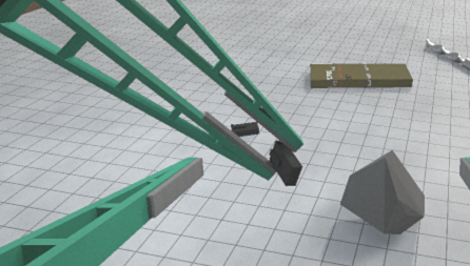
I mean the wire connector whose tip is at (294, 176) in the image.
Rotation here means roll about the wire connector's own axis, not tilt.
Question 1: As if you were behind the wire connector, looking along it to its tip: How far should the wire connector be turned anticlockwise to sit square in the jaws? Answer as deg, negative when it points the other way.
+30

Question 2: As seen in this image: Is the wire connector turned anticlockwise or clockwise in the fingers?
anticlockwise

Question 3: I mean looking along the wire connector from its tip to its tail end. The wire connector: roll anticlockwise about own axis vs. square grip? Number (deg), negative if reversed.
+30

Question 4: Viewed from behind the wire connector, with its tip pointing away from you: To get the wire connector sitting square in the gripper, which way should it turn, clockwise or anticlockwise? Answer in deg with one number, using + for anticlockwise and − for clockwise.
+30
